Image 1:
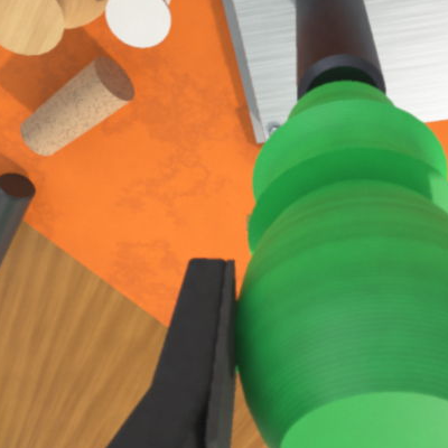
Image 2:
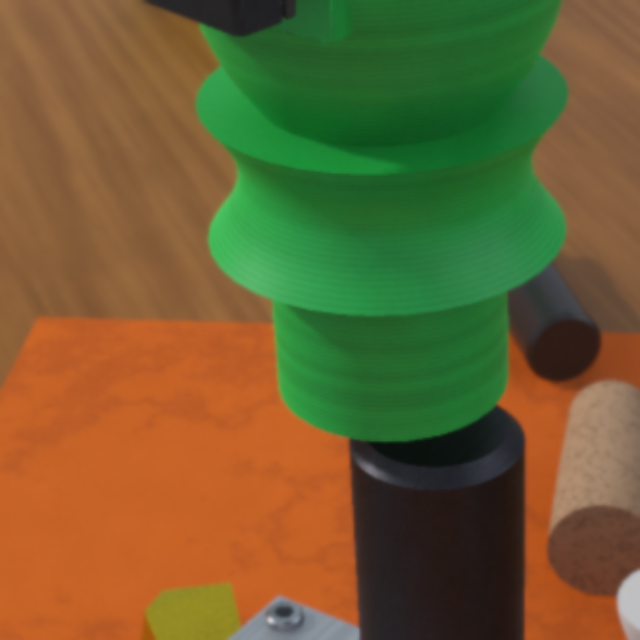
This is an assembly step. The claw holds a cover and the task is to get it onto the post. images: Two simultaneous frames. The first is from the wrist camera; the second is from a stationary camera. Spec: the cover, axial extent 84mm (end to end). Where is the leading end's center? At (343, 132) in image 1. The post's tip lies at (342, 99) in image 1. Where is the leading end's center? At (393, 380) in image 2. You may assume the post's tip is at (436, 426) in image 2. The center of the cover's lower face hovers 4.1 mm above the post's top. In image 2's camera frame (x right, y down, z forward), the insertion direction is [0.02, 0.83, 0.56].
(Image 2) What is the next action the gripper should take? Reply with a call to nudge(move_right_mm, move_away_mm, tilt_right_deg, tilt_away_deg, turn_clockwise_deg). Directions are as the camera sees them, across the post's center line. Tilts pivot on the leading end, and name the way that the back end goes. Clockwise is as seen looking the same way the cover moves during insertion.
nudge(5.3, -4.7, 0, 0, 0)
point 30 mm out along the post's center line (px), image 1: (351, 170)
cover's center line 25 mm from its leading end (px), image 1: (350, 194)
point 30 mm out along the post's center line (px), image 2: (431, 212)
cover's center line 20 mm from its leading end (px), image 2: (387, 239)
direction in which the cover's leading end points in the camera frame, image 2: [0.02, 0.83, 0.56]
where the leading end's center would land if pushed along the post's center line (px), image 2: (394, 408)
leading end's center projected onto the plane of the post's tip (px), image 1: (341, 124)
